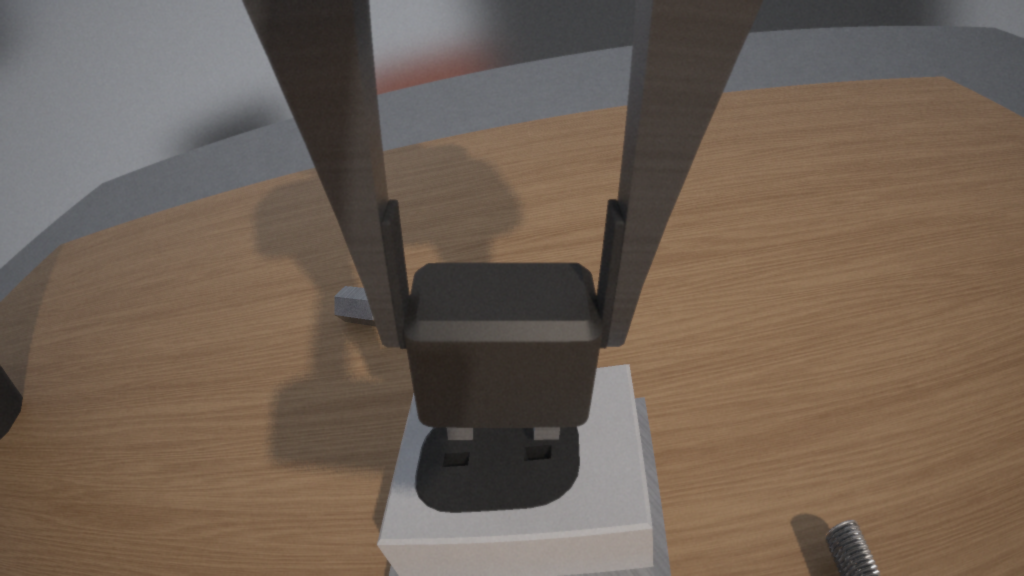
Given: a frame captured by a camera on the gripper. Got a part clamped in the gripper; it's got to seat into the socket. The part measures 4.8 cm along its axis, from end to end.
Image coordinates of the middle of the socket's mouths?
[496, 456]

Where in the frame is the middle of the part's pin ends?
[503, 435]

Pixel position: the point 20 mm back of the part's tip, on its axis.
[503, 383]

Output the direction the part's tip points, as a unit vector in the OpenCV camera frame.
[0.00, 0.78, 0.63]

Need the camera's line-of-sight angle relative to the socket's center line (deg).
42

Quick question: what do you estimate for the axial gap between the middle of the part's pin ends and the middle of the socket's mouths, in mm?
6

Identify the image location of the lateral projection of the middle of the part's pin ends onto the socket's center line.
[491, 442]

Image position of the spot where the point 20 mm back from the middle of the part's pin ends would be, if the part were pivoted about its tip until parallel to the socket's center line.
[486, 379]

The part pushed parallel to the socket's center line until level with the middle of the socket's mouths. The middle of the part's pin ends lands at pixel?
[507, 448]

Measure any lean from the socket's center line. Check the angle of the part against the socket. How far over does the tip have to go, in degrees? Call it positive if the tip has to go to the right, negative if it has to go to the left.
+10°

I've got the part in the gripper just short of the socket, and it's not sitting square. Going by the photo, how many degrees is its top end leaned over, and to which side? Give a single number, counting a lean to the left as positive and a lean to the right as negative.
-10°

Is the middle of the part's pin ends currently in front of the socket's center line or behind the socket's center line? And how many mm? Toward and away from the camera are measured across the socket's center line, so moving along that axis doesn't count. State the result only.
1 mm behind

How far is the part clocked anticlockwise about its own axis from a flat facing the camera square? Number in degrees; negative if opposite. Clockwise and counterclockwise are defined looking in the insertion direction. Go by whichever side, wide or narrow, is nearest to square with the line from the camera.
0

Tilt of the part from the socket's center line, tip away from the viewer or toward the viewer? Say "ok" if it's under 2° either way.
Away

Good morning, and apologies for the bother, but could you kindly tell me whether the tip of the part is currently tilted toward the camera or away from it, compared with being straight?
Away

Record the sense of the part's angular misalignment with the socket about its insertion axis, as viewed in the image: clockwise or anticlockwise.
anticlockwise
